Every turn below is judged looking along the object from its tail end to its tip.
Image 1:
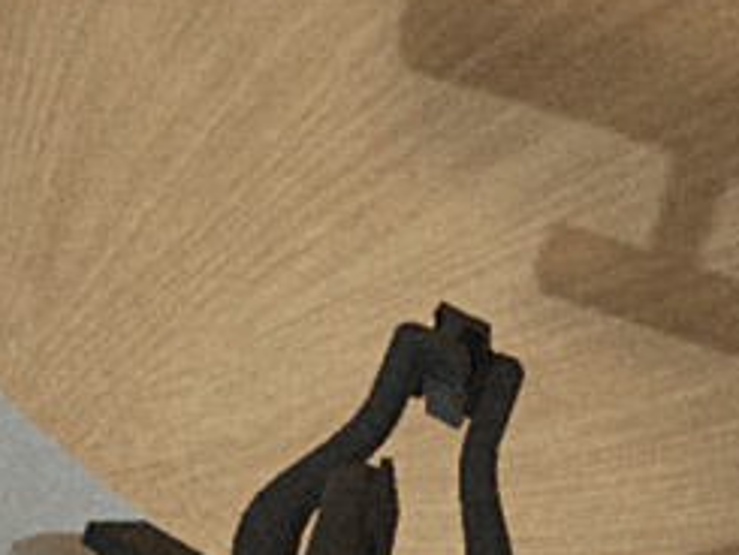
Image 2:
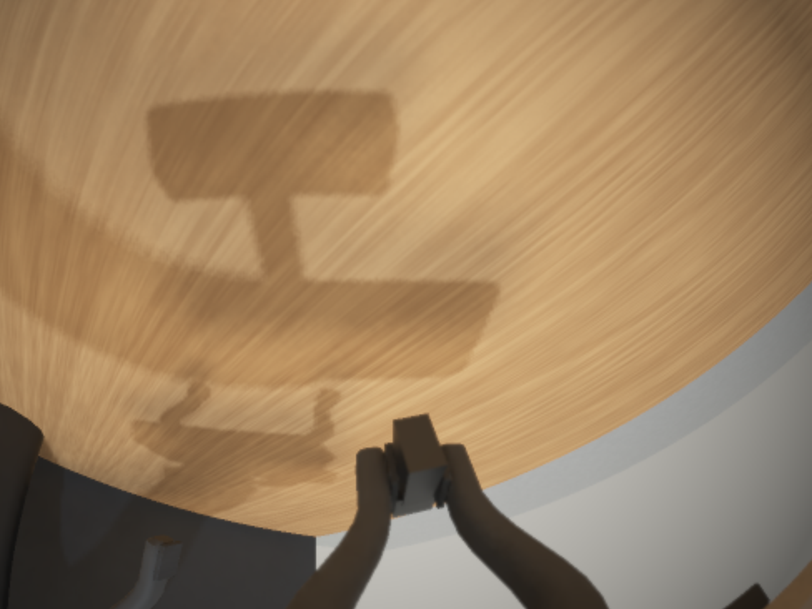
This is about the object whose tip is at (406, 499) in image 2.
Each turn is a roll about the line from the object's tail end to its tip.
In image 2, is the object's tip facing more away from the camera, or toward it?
Away
